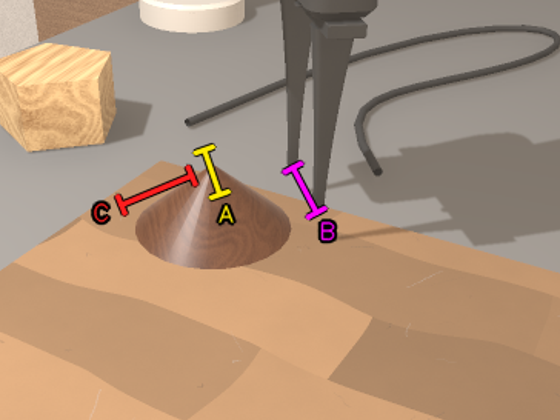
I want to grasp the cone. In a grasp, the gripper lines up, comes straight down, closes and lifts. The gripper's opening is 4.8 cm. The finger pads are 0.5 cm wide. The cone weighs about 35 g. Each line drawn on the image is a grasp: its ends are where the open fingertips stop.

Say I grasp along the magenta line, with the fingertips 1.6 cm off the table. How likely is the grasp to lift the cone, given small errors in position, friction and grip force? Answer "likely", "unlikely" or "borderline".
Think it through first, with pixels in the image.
Open fingertips: (292, 167) and (316, 212)
Way in: clear.
Between the pads: nothing. They close 2.4 cm to the side of it.
Answer: unlikely
